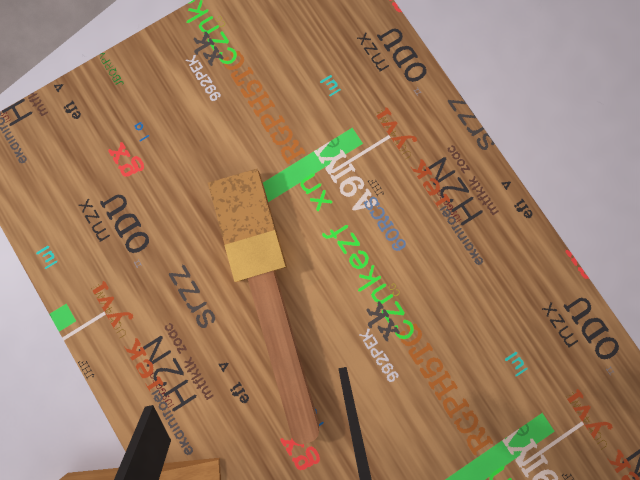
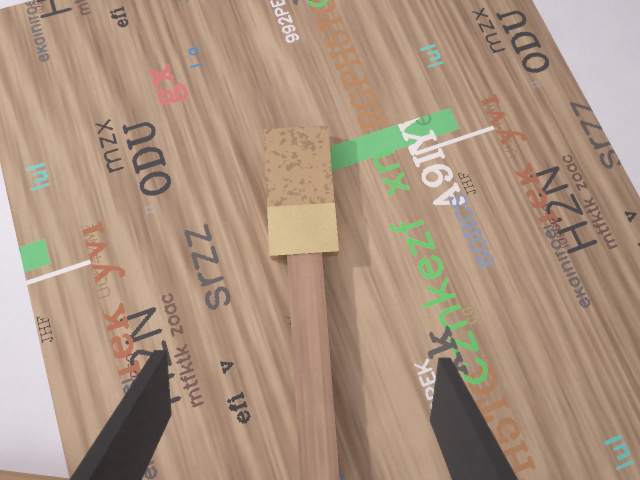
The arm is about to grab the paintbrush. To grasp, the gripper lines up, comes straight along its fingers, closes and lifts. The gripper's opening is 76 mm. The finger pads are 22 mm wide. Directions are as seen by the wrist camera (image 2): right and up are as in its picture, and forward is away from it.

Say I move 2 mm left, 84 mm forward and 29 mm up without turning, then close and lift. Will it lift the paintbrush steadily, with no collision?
No.
